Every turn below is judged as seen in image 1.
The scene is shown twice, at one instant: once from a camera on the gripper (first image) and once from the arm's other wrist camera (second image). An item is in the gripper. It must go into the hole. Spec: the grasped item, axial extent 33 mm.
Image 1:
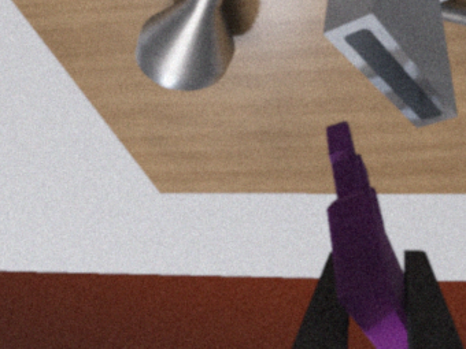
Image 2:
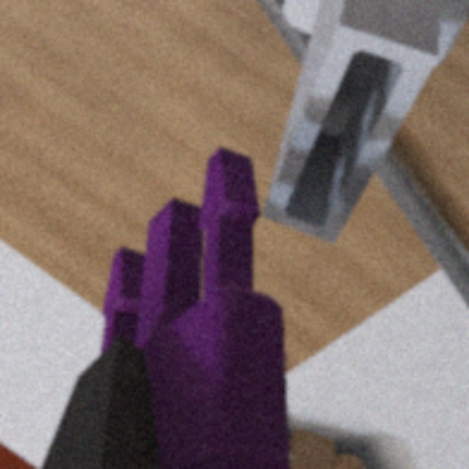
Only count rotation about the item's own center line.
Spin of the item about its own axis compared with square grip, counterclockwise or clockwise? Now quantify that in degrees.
Counterclockwise, 12°
